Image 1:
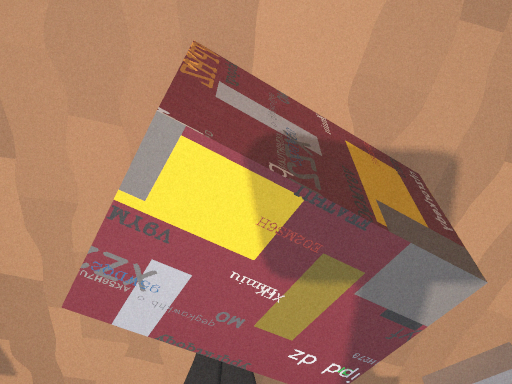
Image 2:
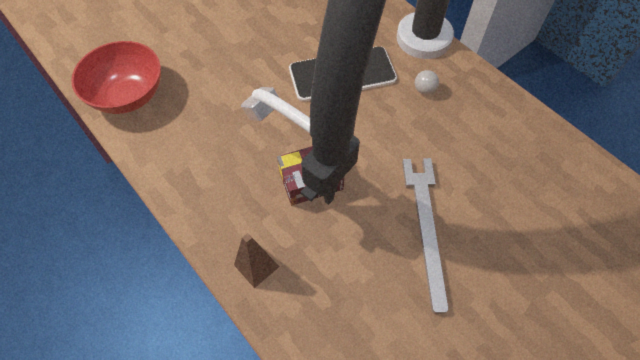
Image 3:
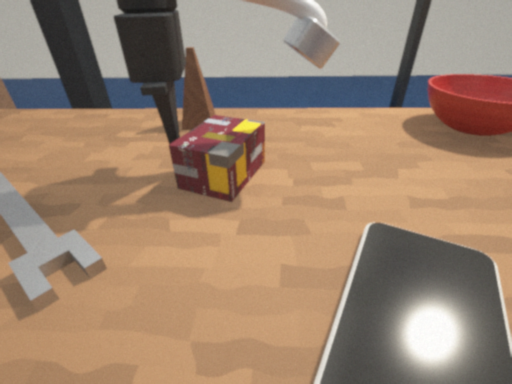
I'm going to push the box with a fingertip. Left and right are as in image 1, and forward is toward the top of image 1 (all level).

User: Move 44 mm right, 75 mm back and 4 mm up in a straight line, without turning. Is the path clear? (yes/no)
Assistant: yes
